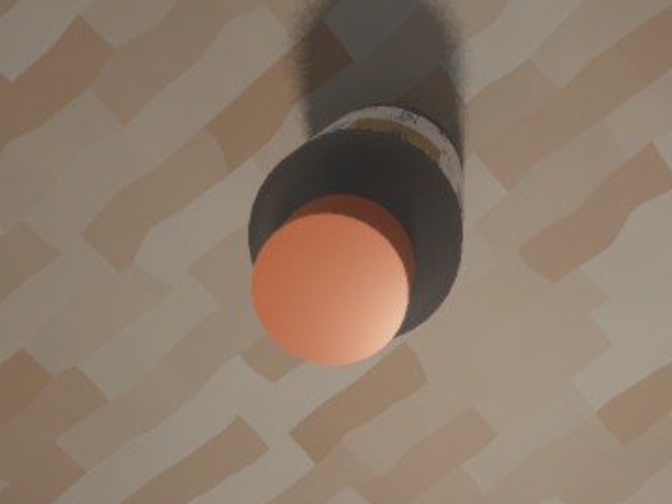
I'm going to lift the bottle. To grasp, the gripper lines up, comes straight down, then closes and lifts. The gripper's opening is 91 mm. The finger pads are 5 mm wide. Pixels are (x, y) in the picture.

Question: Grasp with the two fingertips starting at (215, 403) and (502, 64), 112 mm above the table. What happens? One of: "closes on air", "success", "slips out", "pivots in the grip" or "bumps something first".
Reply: success
